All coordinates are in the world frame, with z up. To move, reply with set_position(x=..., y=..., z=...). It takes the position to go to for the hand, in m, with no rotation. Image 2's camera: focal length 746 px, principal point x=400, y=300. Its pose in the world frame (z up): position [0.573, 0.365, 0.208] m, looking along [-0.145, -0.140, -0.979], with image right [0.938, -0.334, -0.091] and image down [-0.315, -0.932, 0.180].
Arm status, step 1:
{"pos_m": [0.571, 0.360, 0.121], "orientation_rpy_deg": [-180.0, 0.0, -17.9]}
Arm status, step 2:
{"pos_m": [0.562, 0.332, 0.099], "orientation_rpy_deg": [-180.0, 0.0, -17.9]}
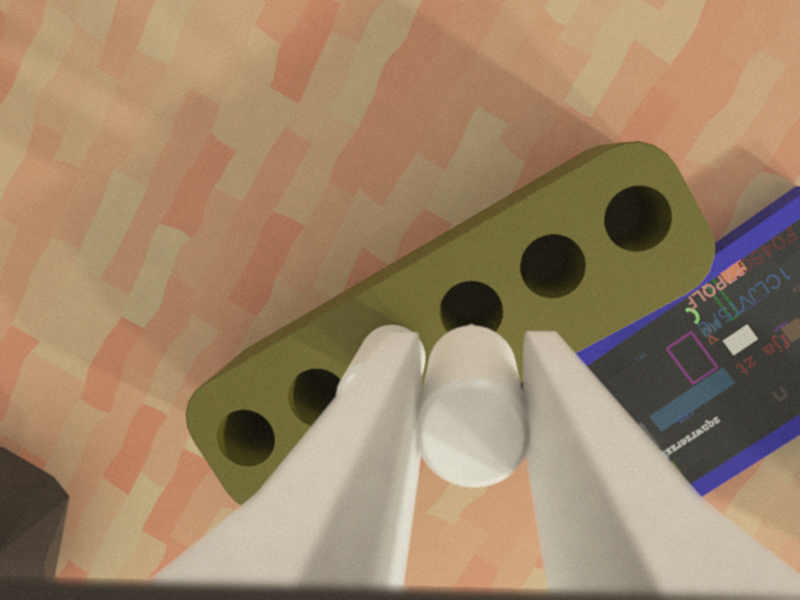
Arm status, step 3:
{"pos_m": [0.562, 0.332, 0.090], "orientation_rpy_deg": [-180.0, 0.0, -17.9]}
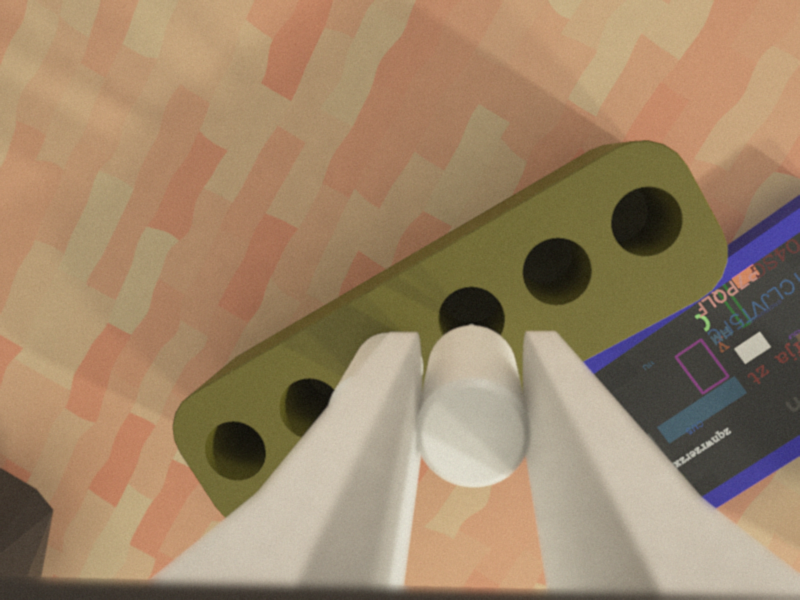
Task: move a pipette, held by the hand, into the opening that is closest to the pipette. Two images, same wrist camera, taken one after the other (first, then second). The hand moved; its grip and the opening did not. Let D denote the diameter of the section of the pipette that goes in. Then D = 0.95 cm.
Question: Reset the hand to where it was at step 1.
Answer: set_position(x=0.571, y=0.360, z=0.121)
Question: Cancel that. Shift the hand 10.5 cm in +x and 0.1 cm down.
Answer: set_position(x=0.667, y=0.332, z=0.089)
